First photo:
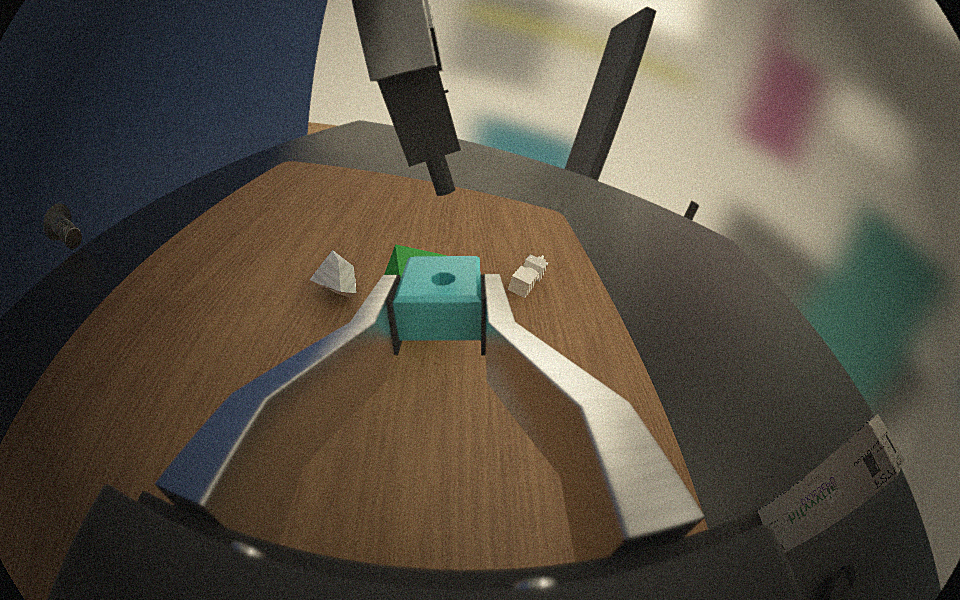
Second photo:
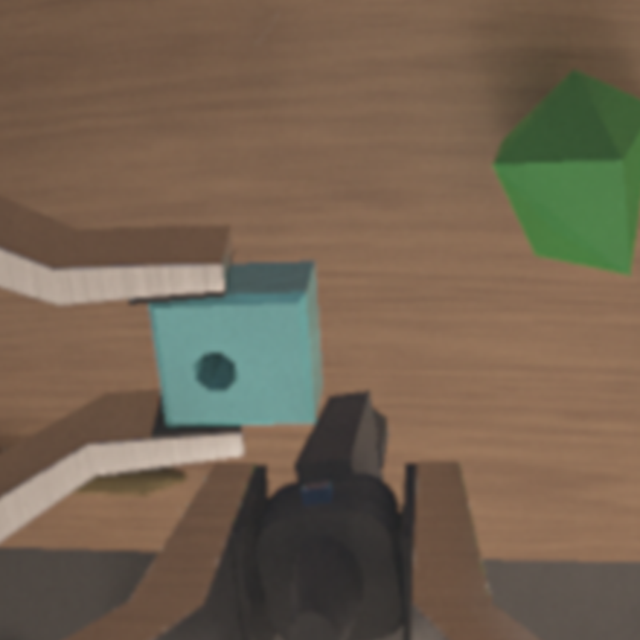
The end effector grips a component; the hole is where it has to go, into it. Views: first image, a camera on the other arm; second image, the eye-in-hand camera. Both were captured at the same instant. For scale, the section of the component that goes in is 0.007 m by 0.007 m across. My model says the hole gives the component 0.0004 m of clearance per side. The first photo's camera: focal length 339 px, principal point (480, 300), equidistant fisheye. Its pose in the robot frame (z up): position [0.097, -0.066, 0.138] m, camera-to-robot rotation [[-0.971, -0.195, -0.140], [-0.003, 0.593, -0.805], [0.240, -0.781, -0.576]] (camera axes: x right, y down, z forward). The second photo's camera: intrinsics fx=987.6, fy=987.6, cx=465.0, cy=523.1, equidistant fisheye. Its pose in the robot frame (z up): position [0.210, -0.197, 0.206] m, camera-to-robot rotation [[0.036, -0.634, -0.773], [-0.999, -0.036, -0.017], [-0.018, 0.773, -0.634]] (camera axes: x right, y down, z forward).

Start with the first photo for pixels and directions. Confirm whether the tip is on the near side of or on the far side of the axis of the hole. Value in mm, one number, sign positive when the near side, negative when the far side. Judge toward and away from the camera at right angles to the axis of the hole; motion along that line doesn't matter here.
-27.9
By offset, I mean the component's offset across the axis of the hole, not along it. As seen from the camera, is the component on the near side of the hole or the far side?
far
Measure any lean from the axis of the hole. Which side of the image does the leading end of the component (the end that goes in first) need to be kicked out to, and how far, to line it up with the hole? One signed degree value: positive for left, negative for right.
15°
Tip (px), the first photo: (446, 192)
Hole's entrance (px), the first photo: (443, 278)
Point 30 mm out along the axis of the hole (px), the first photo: (438, 185)
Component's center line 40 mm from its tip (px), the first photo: (411, 87)
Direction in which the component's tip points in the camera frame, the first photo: [0.26, 0.79, 0.55]
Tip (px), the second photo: (366, 428)
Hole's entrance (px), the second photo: (215, 372)
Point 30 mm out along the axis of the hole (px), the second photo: (179, 466)
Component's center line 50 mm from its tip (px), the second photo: (335, 555)
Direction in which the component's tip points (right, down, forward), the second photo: [-0.03, -0.37, 0.93]
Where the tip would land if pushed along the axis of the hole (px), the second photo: (372, 368)
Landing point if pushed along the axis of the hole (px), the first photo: (448, 241)
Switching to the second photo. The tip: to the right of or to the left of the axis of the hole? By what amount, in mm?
Right, 26.7 mm
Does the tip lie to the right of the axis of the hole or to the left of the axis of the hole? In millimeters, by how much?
Right, 26.7 mm
